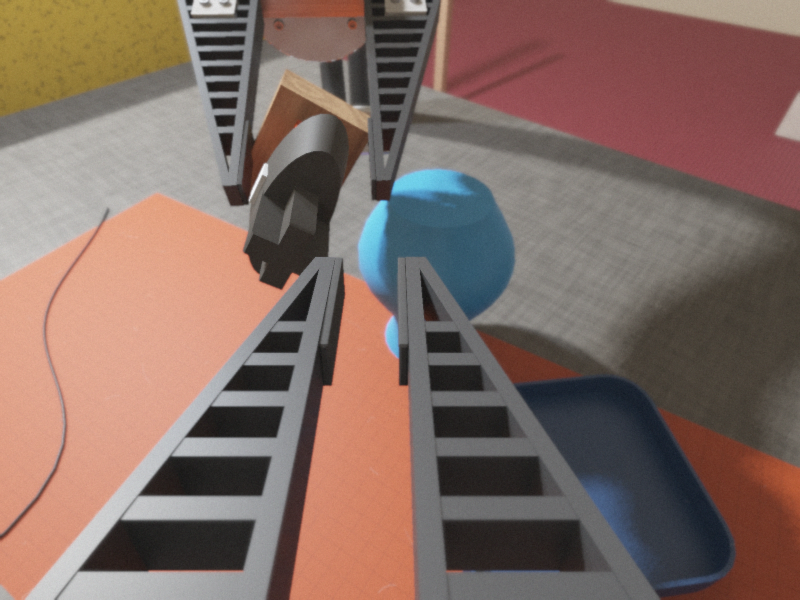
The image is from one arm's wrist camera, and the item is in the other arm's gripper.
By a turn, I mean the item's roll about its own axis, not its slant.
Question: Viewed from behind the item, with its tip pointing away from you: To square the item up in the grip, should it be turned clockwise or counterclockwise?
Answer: clockwise
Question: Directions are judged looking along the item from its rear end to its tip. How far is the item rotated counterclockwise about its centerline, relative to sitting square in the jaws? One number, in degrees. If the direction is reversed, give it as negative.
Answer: 31.1
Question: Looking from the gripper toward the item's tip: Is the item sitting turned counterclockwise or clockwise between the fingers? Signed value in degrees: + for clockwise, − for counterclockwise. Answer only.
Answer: -31.1
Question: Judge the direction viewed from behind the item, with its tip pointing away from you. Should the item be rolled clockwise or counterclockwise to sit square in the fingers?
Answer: clockwise
